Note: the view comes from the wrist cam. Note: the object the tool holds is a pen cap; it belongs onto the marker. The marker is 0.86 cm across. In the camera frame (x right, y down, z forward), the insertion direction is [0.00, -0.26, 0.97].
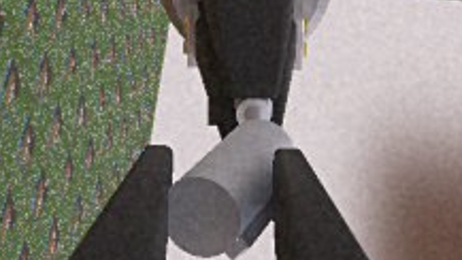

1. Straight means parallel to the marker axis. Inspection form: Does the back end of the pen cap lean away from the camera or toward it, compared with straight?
The back end leans 5° toward the camera.

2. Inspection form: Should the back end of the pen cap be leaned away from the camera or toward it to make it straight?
The back end should be leaned 5° away from the camera.

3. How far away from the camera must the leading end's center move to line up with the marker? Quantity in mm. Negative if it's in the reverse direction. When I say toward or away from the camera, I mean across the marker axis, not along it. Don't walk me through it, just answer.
4.9

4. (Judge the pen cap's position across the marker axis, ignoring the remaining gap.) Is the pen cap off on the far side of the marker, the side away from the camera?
No
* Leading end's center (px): (261, 153)
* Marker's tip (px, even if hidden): (254, 132)
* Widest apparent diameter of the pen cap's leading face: 73 px
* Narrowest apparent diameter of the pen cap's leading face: 65 px
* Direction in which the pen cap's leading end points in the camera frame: [0.32, -0.18, 0.93]
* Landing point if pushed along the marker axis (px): (258, 110)
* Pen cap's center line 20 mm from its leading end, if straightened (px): (264, 198)
